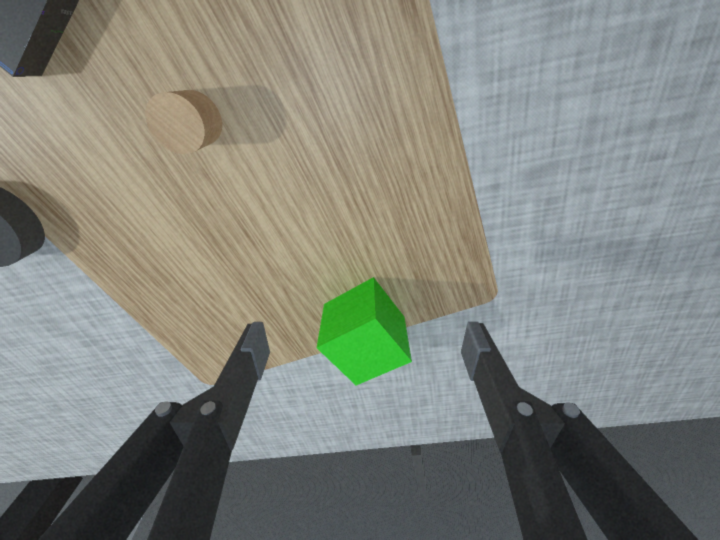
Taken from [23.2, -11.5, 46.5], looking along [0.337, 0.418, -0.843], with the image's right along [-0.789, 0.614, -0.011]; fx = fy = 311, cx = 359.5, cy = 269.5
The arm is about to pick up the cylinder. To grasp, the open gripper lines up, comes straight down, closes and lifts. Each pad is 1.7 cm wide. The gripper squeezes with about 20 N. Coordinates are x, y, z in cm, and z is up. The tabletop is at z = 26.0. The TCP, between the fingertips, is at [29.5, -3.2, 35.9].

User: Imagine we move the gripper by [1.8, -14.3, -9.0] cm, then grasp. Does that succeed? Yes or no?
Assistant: No

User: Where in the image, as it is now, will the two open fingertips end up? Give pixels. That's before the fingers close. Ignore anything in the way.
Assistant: [92, 79] and [261, 76]

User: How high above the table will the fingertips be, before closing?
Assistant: 0.9 cm
